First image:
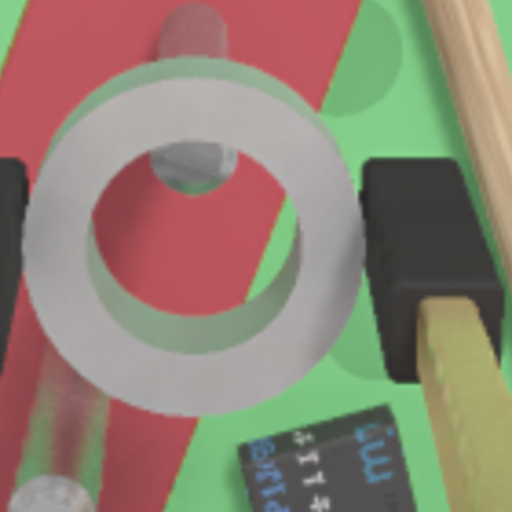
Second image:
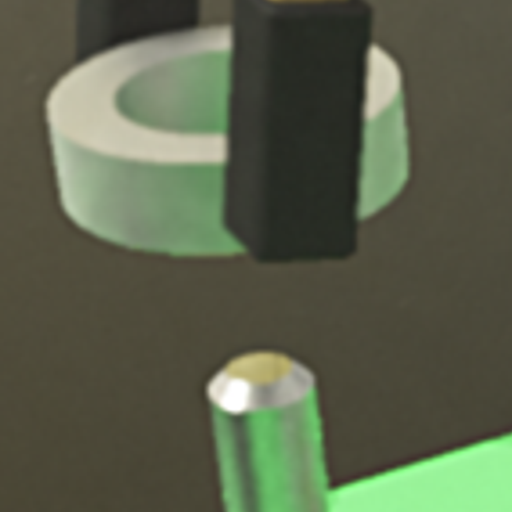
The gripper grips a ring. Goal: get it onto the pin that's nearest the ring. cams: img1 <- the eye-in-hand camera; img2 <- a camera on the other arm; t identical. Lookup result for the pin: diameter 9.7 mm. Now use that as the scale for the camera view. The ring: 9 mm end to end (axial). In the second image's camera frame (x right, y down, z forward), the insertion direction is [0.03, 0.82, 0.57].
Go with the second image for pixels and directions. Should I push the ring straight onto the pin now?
Yes. It's lined up and straight, so guide it straight on.

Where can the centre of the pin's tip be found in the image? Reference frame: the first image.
(193, 155)

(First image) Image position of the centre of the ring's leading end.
(193, 215)

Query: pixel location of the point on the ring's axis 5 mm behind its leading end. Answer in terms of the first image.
(193, 234)

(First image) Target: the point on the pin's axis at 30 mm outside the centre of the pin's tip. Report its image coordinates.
(193, 256)

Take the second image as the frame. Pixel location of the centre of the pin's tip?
(259, 368)

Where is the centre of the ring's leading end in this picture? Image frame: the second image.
(236, 181)

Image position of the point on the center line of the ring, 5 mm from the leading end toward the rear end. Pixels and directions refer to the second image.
(229, 129)

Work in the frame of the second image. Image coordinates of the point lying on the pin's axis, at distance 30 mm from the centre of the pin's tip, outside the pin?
(218, 62)

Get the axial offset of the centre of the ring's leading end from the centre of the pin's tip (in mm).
18.7 mm

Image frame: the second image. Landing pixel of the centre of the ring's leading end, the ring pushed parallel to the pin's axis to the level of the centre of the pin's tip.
(261, 368)

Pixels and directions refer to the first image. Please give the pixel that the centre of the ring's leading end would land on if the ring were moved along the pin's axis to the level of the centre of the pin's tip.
(193, 157)

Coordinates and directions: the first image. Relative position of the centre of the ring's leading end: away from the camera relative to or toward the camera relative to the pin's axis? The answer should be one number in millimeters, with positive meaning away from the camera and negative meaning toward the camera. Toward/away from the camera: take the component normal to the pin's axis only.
0.2
